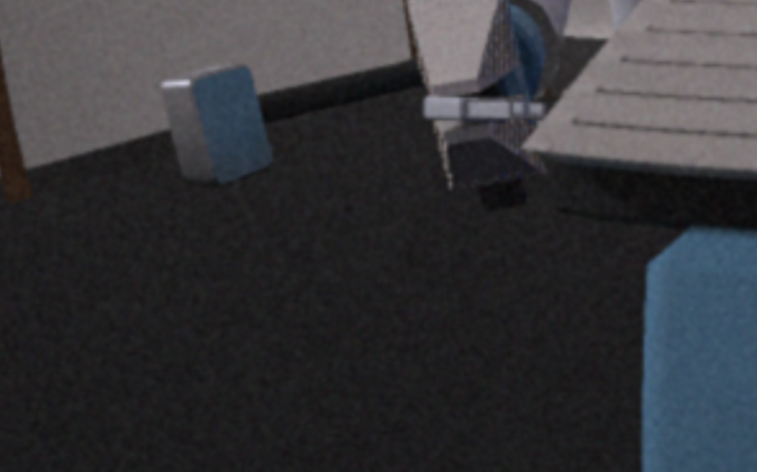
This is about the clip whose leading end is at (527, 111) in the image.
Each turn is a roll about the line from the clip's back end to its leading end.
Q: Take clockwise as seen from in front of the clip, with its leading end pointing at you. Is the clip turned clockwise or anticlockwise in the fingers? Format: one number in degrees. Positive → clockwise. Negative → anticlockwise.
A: 16.1
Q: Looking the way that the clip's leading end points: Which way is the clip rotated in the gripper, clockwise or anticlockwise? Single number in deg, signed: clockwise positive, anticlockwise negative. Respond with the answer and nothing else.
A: -16.1
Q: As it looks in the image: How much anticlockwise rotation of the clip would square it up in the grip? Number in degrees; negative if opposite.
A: 16.1
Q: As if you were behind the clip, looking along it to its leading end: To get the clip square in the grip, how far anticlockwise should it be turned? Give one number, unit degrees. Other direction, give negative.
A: -16.1
